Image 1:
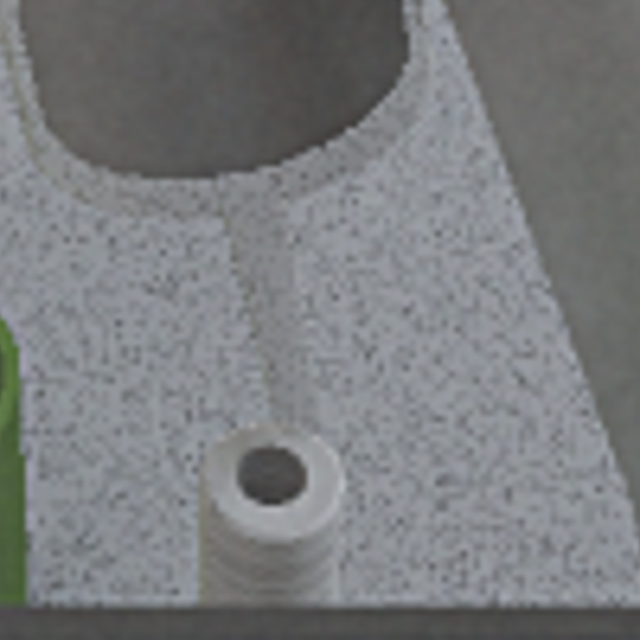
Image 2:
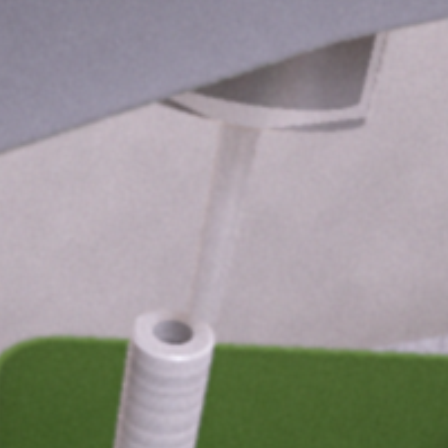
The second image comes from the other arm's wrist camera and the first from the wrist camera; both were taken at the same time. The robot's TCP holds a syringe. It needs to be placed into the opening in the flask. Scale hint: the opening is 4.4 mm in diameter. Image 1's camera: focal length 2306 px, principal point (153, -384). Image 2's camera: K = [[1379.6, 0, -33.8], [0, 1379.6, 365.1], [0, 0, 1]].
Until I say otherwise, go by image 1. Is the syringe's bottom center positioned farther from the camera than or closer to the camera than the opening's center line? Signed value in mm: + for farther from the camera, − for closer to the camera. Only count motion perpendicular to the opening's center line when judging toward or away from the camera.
2.1

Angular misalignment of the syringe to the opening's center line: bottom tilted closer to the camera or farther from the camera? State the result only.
Closer

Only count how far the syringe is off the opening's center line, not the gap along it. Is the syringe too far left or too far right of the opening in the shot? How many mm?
Right, 1.6 mm
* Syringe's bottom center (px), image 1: (300, 419)
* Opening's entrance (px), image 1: (271, 475)
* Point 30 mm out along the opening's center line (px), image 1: (286, 96)
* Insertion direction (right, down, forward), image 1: [0.00, 0.87, 0.50]
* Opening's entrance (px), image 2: (173, 332)
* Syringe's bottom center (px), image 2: (201, 318)
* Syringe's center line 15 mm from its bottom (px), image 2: (229, 181)
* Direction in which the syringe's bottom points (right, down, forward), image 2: [-0.11, 0.90, 0.42]
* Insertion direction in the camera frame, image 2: [-0.04, 0.78, 0.63]
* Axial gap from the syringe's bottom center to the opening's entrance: 2.6 mm
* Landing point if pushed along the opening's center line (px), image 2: (197, 338)
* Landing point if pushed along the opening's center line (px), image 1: (299, 448)

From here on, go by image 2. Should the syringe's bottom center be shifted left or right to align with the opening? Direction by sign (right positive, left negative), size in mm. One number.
-2.6

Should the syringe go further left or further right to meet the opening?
left
